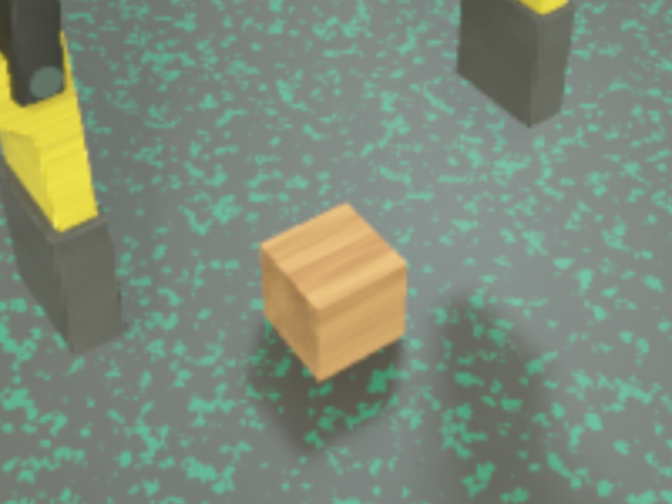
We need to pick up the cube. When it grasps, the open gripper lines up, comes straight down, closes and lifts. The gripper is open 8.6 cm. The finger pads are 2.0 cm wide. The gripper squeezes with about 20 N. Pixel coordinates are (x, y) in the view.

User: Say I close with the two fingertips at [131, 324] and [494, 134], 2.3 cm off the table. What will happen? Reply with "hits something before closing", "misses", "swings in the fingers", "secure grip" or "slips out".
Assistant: misses
